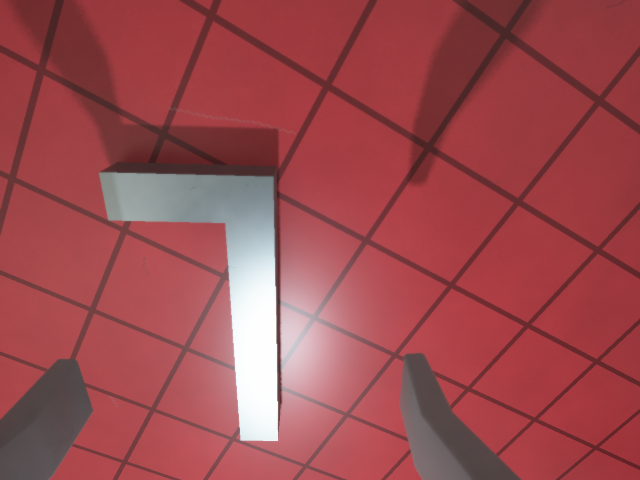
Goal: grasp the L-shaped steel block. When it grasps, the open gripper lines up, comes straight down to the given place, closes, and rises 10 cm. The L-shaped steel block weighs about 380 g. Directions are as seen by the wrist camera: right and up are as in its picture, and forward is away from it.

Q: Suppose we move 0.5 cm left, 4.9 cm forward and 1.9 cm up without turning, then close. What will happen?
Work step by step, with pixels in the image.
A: Open fingertips: [140, 300] and [367, 297]
Their height above the table: 0.8 cm
Way in: clear.
The fingers overlap it by 0.7 cm from their tips.
Width at the pads: 1.8 cm
Once gripped, the pads press on it head-on.
Weight: about 380 g
Center of mass: [237, 291], 0.8 cm horizontally from the middle of where it's gripped
The pads can hold that.
Answer: It's held firmly, and lifts cleanly.
